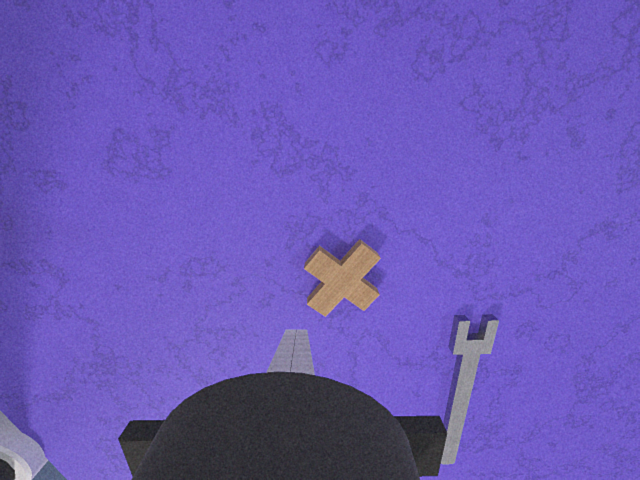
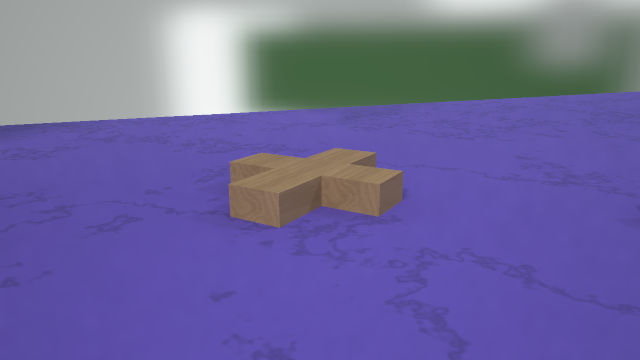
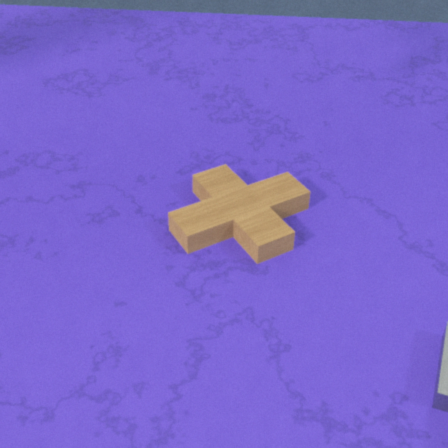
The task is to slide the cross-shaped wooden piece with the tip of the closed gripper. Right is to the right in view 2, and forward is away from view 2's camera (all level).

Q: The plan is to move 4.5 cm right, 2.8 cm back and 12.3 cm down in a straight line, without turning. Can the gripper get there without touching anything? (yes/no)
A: no
